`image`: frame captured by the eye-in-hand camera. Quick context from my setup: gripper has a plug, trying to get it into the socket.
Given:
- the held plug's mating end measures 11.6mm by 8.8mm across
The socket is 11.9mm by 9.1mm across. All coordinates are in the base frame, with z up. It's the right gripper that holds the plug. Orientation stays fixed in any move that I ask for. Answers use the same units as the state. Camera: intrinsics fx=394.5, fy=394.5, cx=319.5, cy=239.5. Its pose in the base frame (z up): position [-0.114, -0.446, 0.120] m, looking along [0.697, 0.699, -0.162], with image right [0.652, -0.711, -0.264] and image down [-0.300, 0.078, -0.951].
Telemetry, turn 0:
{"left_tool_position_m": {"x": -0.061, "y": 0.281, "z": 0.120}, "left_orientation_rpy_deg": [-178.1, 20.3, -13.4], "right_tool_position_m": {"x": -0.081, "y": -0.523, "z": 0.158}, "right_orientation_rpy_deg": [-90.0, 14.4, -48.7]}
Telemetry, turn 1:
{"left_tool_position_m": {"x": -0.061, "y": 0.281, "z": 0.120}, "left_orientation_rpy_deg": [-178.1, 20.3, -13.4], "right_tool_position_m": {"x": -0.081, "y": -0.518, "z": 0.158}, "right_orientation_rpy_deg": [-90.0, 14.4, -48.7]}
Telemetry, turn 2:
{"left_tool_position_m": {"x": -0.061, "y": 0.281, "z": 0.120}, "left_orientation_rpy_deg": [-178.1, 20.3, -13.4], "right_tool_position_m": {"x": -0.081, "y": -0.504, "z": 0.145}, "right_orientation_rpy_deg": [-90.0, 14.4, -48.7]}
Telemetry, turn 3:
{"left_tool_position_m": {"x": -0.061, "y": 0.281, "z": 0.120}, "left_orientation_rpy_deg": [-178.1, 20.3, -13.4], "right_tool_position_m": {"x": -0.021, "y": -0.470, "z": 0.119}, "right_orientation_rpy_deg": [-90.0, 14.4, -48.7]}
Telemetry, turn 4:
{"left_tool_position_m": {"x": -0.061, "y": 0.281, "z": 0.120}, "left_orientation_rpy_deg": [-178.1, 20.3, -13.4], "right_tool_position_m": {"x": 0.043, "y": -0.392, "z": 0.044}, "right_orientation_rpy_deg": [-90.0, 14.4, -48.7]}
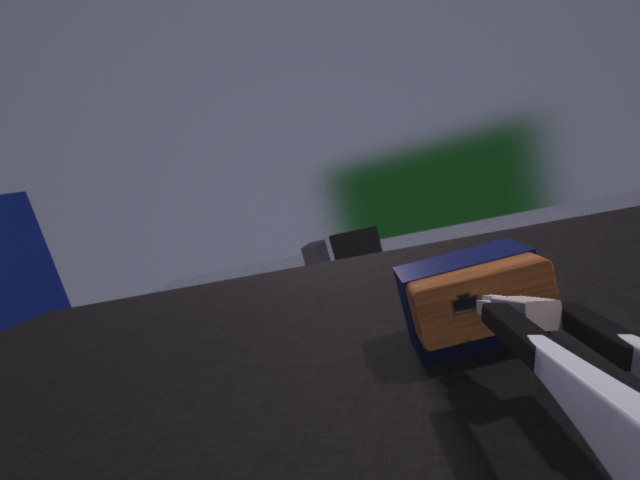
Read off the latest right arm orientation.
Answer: [-90.0, 14.4, -48.7]
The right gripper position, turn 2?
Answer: {"x": -0.081, "y": -0.504, "z": 0.145}
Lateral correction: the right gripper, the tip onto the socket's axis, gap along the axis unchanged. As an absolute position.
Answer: {"x": 0.038, "y": -0.386, "z": 0.044}
